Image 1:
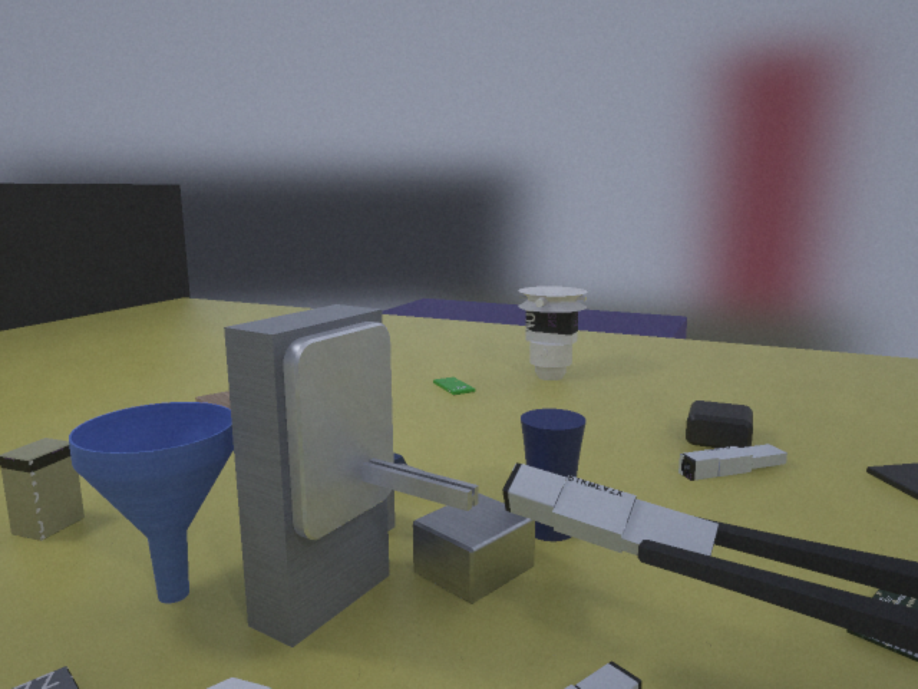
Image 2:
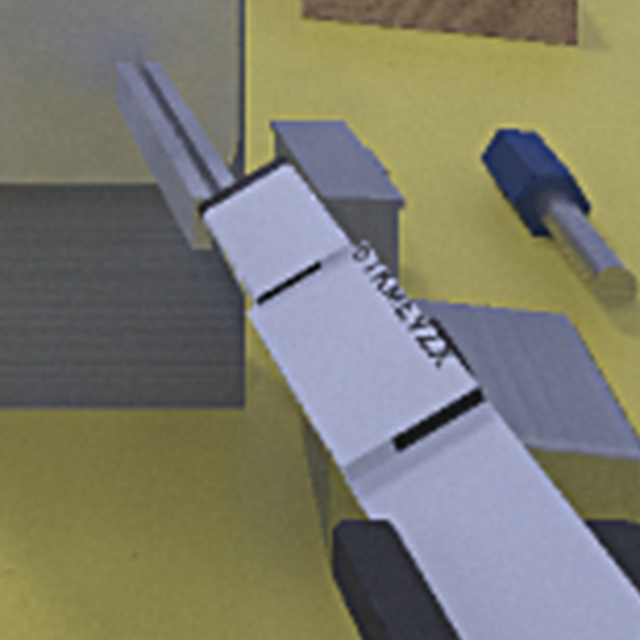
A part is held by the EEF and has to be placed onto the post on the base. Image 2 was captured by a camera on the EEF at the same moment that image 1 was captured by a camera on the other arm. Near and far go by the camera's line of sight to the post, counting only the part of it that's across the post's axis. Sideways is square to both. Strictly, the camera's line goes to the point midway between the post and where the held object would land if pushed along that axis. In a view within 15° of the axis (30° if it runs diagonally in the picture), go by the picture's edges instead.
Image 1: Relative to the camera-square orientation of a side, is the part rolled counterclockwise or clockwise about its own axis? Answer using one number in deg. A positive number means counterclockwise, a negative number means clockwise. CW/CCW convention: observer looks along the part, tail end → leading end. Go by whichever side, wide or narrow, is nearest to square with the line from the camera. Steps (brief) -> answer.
Across its leading end, its midline runs from x=503, y=501 to x=518, y=472
Square to the camera, that would run from x=505, y=504 to x=516, y=468
So it's rolled about 32° clockwise
Final answer: -32
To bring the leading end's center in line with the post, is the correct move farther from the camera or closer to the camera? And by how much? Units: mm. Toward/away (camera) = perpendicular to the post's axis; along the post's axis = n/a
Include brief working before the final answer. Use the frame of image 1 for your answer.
Image 1: leading end at x=510, y=486, post at x=473, y=498
Image 2: leading end at x=260, y=218, post at x=219, y=223
Let g be the gap along the axis, d the offset away from image 1's camera, and s the offset downward in image 1
s ≈ -7.0 mm
In image 1 it looks 11.2 mm out along the axis: 0.88 g + 0.47 d + 0.01 s = 11.2
In image 2 it looks 4.6 mm across the axis (right is positive): 0.52 d - 0.85 s = 4.6
Solving: g = 14.2 mm, d = -2.6 mm
Final answer: 2.6 mm farther
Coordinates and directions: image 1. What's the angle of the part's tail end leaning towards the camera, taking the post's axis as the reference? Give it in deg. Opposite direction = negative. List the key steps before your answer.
If it were straight, the part would be seen about 65° from end-on
It's seen about 73° from end-on
Its tail end leans 73 - 65 = 8° farther from the camera, so its leading end points closer to the camera
Final answer: -8
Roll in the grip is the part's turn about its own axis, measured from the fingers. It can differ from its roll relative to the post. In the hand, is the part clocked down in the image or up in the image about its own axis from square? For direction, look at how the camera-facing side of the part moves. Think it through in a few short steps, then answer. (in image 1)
Across its leading end, its midline runs from x=503, y=501 to x=518, y=472
Square in the fingers, that would run from x=503, y=493 to x=517, y=479
So it's rolled about 29° down in the image
Final answer: down
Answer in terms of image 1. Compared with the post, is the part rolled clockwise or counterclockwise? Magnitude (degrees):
30° counterclockwise
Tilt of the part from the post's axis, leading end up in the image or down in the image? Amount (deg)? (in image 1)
3° up
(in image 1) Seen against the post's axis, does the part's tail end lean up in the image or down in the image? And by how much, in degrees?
3° down
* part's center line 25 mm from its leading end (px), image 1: x=583, y=509
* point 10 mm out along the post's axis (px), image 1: x=498, y=505
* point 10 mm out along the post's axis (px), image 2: x=241, y=262
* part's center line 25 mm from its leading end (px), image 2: x=359, y=362
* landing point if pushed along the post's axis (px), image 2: x=227, y=166
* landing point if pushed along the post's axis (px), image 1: x=474, y=477
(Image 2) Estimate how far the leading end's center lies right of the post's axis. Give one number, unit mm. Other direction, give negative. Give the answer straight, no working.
4.7
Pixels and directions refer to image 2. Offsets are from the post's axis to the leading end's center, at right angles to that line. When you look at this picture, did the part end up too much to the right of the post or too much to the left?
right
